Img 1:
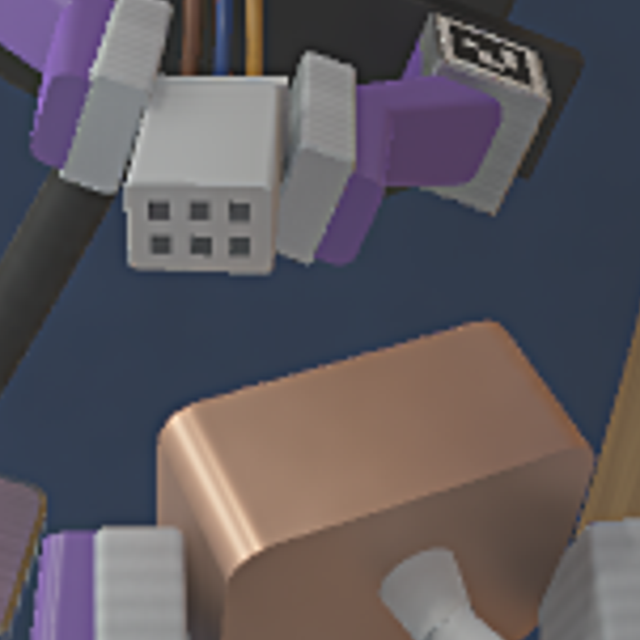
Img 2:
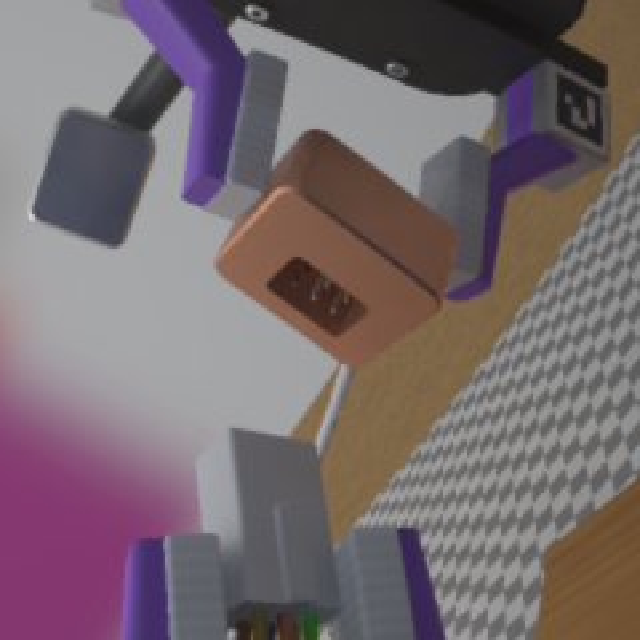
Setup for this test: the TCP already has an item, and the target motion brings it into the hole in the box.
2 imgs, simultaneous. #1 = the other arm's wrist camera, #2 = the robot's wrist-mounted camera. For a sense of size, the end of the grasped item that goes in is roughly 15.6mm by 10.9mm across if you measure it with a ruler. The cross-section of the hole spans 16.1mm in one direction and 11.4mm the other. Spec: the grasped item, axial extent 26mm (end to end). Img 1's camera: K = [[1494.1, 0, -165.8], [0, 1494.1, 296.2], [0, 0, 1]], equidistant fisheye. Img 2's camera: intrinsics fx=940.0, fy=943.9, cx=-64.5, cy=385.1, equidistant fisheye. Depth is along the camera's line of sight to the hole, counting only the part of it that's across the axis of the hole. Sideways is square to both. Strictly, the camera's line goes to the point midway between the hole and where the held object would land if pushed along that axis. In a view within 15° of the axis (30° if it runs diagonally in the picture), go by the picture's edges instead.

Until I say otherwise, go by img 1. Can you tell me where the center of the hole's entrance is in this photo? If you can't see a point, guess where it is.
[338, 440]
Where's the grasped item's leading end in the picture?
[199, 228]
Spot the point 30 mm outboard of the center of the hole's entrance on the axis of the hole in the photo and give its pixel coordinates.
[212, 233]
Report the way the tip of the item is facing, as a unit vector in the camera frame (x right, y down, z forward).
[-0.29, 0.54, -0.79]
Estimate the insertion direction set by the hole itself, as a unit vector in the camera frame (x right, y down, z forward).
[0.20, 0.64, -0.74]
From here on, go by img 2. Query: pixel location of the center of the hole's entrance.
[317, 298]
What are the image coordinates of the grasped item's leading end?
[255, 451]
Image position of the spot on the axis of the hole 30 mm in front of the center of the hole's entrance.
[256, 437]
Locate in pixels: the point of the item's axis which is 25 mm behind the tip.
[275, 613]
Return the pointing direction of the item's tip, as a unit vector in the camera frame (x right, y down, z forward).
[0.04, -0.84, 0.54]
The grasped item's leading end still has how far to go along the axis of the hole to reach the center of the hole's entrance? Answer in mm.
33.6 mm
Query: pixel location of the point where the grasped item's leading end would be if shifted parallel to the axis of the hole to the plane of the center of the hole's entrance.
[324, 292]
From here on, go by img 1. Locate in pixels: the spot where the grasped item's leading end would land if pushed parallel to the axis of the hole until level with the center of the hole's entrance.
[337, 457]
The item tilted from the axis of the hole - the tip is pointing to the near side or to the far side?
near side
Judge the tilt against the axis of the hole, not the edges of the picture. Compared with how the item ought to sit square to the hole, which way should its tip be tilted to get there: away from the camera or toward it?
Away from the camera
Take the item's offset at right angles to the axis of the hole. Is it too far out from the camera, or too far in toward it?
Too far out from the camera, 2.1 mm.
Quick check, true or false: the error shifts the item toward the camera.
False
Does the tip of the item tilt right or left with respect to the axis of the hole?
left
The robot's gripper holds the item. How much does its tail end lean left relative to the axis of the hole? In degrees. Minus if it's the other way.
-20
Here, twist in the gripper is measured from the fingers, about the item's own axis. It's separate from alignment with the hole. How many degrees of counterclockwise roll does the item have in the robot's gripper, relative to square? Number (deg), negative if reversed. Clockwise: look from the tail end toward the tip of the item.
-20
